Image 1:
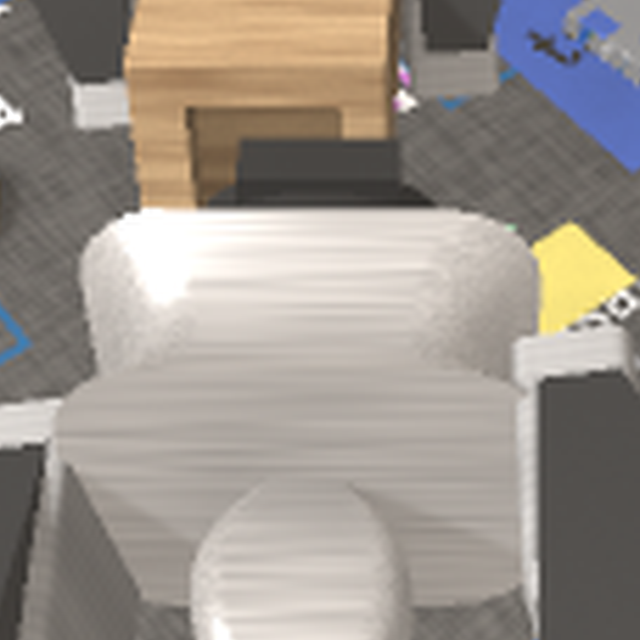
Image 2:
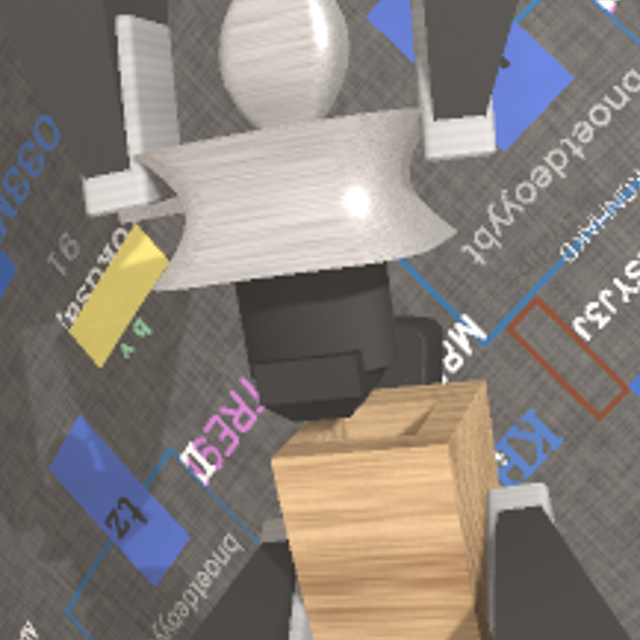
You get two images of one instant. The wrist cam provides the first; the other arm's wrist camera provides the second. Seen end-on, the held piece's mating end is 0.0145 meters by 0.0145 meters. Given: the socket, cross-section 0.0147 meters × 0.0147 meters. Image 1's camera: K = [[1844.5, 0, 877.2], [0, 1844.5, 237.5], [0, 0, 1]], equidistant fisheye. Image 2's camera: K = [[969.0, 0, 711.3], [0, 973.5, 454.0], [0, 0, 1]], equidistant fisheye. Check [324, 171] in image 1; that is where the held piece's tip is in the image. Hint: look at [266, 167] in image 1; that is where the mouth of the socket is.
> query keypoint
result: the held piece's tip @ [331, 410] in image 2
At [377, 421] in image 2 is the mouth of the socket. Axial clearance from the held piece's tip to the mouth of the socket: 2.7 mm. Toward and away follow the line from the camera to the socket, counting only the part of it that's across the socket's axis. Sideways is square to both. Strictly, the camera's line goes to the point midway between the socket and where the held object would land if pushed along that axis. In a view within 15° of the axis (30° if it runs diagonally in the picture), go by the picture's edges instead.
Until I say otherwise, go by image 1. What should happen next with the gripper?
Shift the held piece 5.5 mm left and 2.6 mm to the far side. Then guide it straight in.
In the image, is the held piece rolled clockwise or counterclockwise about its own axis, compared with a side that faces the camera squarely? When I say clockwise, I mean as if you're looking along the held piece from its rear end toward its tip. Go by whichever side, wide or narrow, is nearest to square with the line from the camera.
Counterclockwise
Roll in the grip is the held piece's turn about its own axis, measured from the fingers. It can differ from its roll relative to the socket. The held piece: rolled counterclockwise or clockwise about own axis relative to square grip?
Clockwise
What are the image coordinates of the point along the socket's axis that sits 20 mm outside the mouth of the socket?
[250, 321]
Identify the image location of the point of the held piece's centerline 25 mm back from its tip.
[311, 372]
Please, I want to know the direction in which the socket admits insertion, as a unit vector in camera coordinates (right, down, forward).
[-0.17, -0.69, 0.70]
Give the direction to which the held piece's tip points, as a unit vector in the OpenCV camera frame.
[-0.17, -0.69, 0.70]
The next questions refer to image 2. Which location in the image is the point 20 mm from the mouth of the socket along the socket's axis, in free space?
[355, 278]
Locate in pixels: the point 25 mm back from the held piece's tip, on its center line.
[302, 228]
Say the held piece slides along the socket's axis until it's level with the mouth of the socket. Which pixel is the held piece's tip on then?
[334, 429]
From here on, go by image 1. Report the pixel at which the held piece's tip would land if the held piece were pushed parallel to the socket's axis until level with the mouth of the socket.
[326, 152]
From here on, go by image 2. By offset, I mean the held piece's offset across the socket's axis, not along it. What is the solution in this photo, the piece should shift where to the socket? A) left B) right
B
